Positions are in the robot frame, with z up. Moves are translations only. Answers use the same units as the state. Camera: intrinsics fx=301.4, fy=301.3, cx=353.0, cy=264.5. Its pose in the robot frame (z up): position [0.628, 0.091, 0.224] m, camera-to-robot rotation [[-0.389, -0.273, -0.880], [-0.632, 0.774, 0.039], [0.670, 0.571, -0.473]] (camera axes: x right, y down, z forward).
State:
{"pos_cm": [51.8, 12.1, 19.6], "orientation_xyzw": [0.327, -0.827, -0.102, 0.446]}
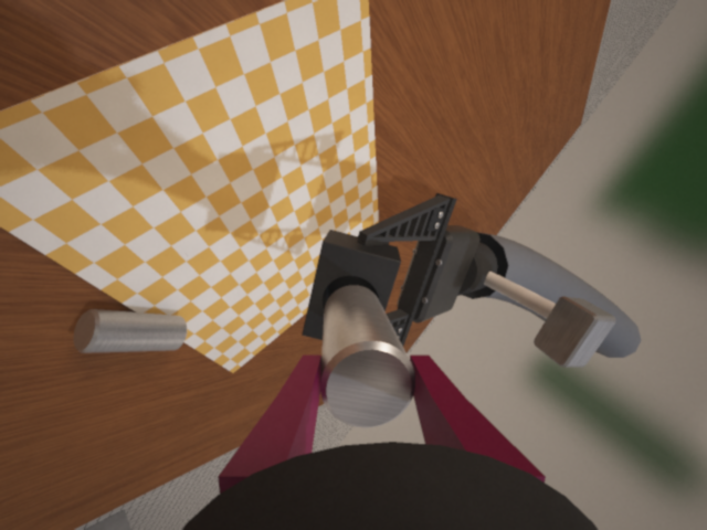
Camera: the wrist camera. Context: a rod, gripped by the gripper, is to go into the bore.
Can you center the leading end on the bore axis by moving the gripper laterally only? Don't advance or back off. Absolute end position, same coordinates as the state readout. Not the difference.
[52.0, 12.1, 19.4]
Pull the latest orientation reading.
[0.327, -0.827, -0.102, 0.446]
